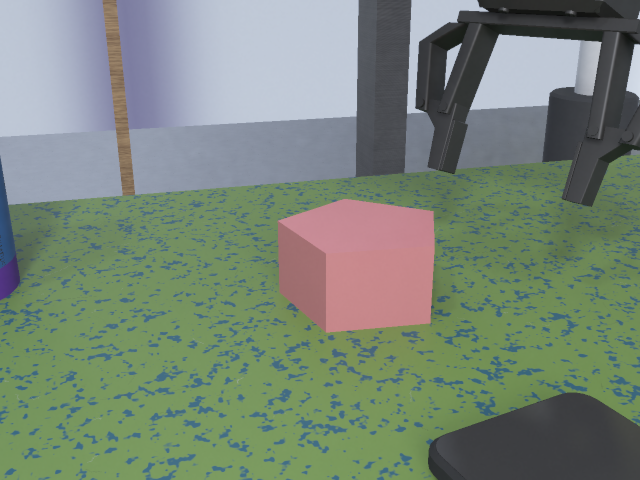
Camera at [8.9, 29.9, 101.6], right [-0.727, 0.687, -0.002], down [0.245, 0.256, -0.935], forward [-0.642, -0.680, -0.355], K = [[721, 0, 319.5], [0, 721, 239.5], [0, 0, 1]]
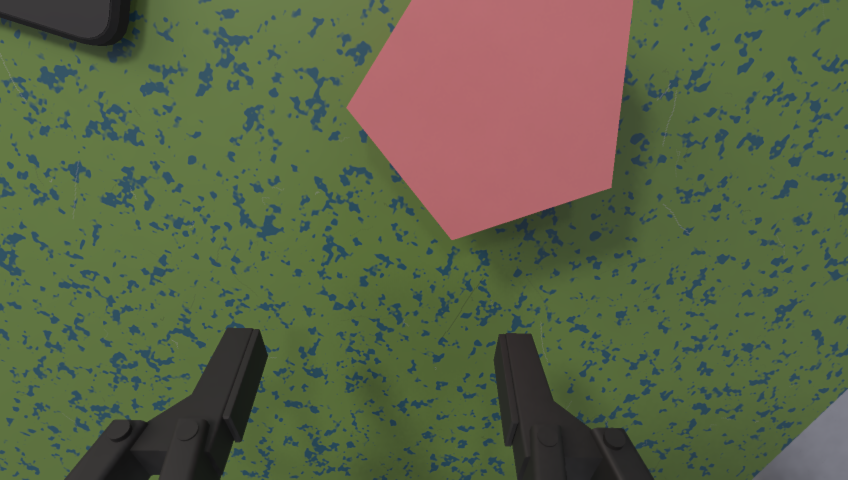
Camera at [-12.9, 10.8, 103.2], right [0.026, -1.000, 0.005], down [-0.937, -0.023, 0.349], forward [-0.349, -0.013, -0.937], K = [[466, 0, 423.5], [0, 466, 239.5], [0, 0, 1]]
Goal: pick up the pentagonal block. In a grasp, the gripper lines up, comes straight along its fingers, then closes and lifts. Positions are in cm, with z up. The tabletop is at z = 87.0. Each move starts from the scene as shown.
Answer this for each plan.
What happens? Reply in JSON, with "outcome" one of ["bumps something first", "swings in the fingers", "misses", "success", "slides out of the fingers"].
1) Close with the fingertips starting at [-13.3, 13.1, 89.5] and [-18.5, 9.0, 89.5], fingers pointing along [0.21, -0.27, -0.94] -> {"outcome": "success"}
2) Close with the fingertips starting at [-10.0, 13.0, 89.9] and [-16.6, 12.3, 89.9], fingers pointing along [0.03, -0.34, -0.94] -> {"outcome": "slides out of the fingers"}
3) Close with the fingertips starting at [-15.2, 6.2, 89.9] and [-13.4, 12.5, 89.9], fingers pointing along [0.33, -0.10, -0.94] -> {"outcome": "bumps something first"}
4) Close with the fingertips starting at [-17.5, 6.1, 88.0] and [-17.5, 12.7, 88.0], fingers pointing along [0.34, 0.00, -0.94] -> {"outcome": "slides out of the fingers"}
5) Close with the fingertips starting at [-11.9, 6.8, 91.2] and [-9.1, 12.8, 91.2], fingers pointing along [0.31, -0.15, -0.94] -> {"outcome": "misses"}
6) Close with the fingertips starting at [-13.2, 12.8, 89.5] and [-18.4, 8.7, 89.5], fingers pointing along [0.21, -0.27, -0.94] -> {"outcome": "success"}
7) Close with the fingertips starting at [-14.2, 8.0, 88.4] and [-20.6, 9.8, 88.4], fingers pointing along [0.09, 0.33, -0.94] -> {"outcome": "bumps something first"}
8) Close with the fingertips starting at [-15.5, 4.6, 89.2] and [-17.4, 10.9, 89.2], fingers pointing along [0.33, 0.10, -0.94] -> {"outcome": "success"}
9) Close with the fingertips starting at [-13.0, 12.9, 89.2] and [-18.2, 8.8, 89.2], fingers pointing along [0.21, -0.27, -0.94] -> {"outcome": "success"}
